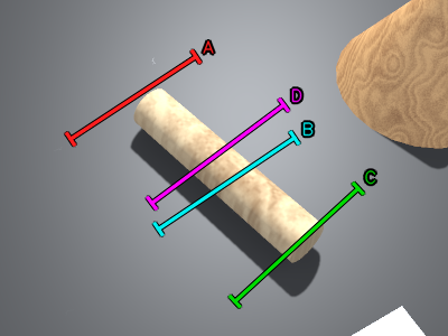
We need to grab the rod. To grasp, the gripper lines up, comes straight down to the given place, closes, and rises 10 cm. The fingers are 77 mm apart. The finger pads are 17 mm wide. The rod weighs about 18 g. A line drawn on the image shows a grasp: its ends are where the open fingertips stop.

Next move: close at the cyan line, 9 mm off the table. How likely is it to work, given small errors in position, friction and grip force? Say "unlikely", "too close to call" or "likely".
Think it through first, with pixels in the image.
Open fingertips: [158, 229] and [294, 137]
Way in: clear.
The fingers overlap it by 11 mm from their tips.
Width at the pads: 20 mm
Once gripped, the pads press on it head-on.
Weight: about 18 g
Center of mass: [223, 170], 6 mm horizontally from the middle of where it's gripped
The pads can hold that.
Answer: likely
